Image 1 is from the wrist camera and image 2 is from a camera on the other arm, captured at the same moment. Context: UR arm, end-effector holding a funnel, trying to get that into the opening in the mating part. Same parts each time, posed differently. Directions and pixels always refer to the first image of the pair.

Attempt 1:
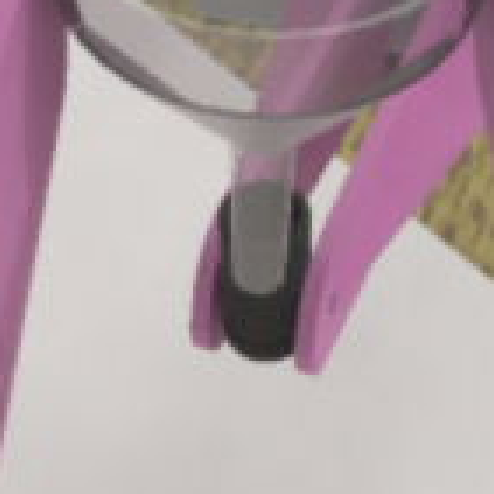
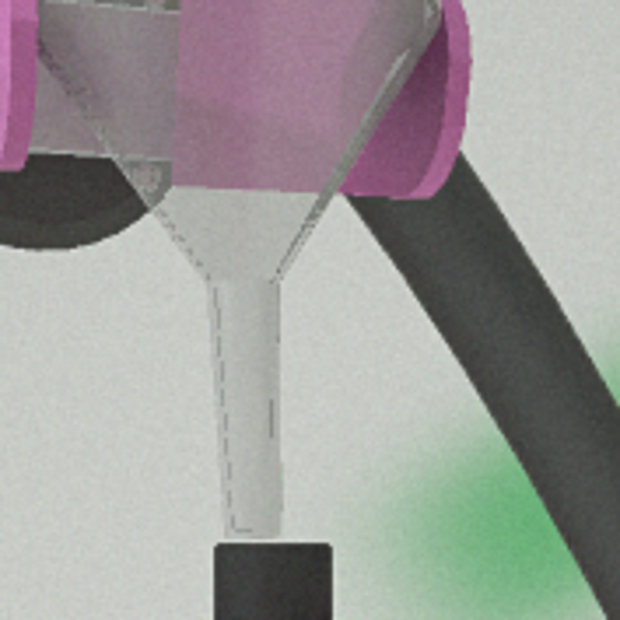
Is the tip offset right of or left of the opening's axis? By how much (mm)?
0.9 mm left
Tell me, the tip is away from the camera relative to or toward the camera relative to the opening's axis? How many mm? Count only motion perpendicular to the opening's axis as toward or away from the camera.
9.3 mm toward
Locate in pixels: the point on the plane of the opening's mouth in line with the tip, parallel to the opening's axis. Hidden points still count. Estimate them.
(258, 276)

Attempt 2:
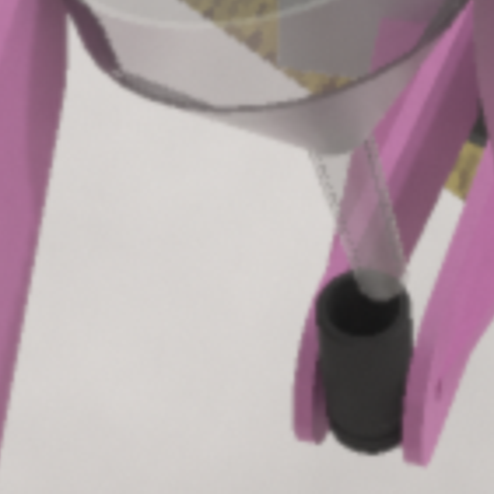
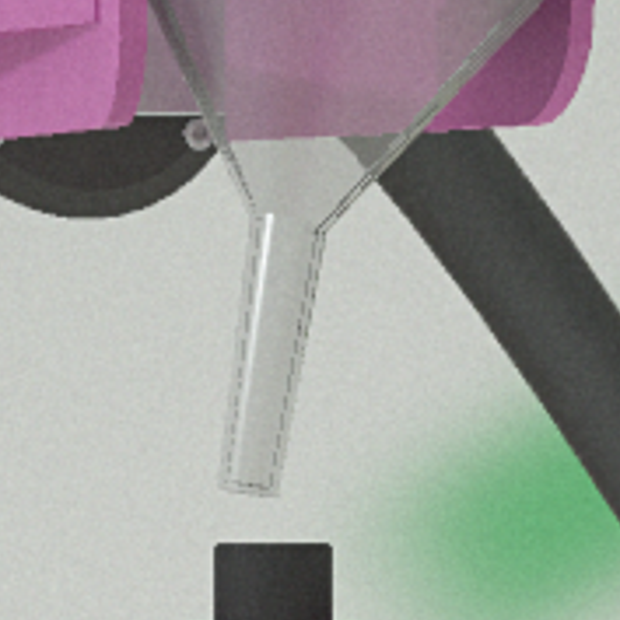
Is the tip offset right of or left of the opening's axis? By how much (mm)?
2.6 mm right
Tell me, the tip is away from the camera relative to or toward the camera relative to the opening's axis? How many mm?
0.1 mm away
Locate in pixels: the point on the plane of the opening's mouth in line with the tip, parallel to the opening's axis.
(385, 303)

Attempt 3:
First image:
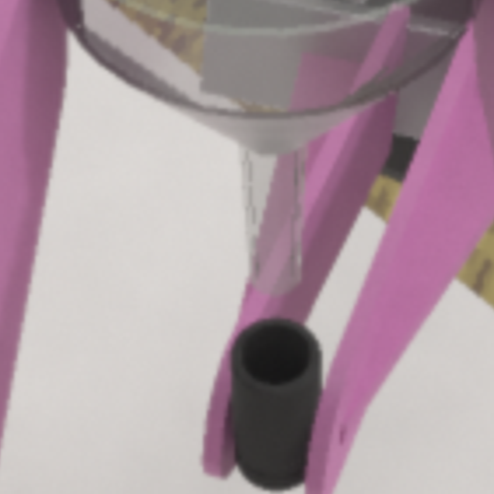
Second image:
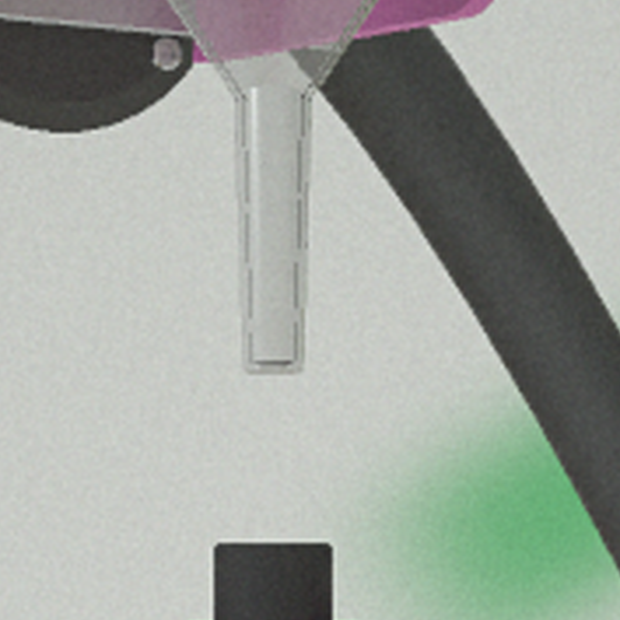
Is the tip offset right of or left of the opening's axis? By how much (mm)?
0.0 mm
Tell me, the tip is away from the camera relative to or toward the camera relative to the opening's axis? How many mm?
0.0 mm
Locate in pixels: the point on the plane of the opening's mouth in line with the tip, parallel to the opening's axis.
(276, 354)
